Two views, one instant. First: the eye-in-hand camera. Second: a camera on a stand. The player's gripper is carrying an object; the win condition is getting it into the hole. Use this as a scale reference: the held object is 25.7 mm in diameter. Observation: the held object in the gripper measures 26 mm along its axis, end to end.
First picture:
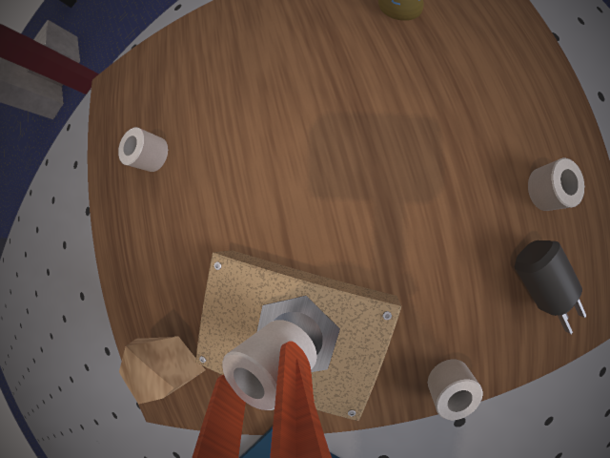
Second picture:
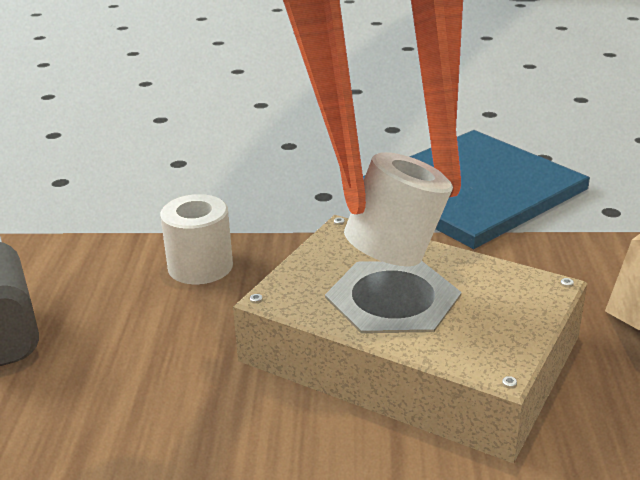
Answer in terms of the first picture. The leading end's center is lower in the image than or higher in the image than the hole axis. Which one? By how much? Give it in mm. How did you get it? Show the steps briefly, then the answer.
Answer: Leading end at (288, 347), hole at (294, 338)
Gap along the axis ≈ 20.8 mm
Pushed straight in, it lands at (300, 331)
Its miss has a component of 7.6 px up in the image
Scale that way ≈ 1.93 px/mm
Offset = 7.6 / 1.93 = 3.9 mm
Answer: 3.9 mm higher
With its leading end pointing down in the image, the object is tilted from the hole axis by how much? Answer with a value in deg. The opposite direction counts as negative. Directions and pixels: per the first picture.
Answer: -12
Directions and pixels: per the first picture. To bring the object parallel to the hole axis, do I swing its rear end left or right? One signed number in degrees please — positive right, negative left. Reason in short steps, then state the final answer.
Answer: Leading end at (288, 347)
20 mm back along its center line: (258, 374)
If it were straight, that would be at (272, 368)
The difference has a component of 16.2 px left
At about 2.73 px/mm, that's 16.2 / 2.73 = 5.9 mm
Its rear end leans asin(5.9 / 20) = 17° that way, so its leading end points right
Answer: 17
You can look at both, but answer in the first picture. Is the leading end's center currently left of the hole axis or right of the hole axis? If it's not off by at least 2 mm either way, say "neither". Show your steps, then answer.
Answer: Leading end at (288, 347), hole at (294, 338)
Gap along the axis ≈ 20.8 mm
Pushed straight in, it lands at (300, 331)
Its miss has a component of 5.7 px right
Scale that way ≈ 2.05 px/mm
Offset = 5.7 / 2.05 = 2.8 mm
Answer: right
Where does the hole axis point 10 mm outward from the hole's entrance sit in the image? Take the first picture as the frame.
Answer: (289, 346)
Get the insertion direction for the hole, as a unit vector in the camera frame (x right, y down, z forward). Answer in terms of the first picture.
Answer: [0.22, 0.02, 0.98]
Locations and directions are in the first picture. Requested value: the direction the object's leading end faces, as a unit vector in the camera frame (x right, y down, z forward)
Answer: [0.49, -0.19, 0.85]
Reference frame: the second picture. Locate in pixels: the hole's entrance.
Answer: (393, 293)
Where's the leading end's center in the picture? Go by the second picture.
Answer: (383, 244)
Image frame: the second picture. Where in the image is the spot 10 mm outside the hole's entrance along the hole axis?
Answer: (393, 267)
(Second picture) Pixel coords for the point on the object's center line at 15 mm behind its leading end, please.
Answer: (400, 201)
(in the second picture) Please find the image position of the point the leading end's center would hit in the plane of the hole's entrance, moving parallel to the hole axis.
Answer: (382, 299)
